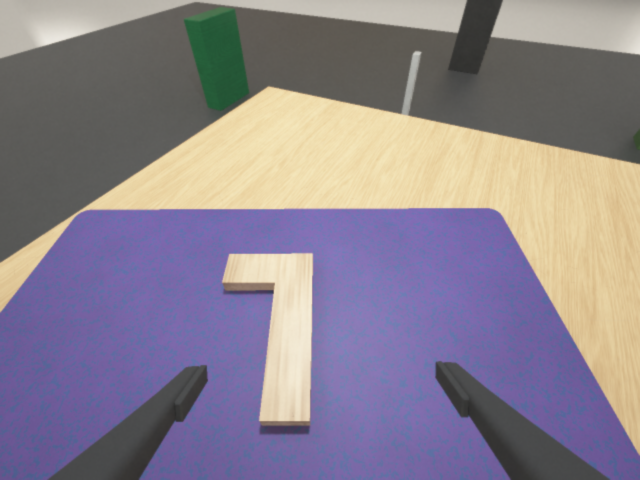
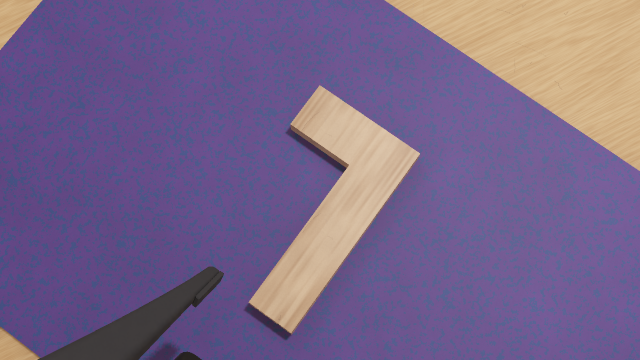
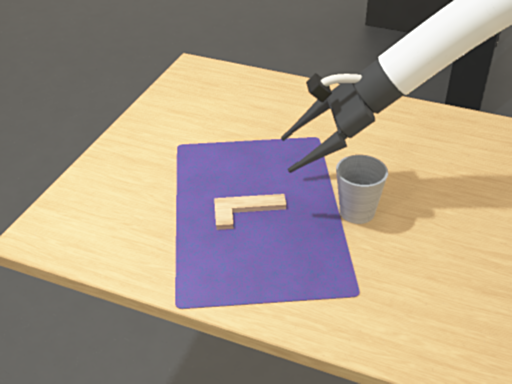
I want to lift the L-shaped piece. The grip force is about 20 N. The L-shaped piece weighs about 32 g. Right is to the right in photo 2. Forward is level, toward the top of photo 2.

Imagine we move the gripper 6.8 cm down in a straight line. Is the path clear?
No.
